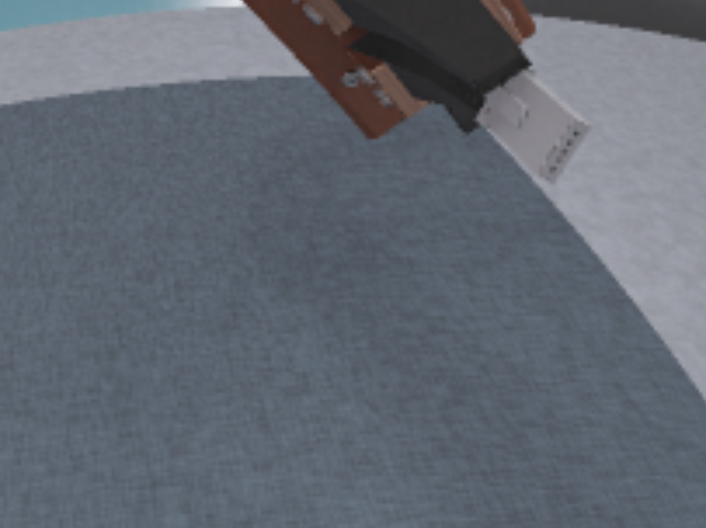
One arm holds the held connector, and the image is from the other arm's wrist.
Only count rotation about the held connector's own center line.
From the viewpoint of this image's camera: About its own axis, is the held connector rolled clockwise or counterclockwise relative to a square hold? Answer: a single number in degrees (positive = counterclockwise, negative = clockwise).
+30
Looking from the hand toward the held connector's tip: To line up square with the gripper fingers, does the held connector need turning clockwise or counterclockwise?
counterclockwise
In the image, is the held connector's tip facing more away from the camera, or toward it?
toward
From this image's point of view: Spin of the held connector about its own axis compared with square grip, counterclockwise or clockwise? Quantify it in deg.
counterclockwise, 30 degrees
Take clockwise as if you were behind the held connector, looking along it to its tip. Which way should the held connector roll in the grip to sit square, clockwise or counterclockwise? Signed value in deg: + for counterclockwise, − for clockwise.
+30
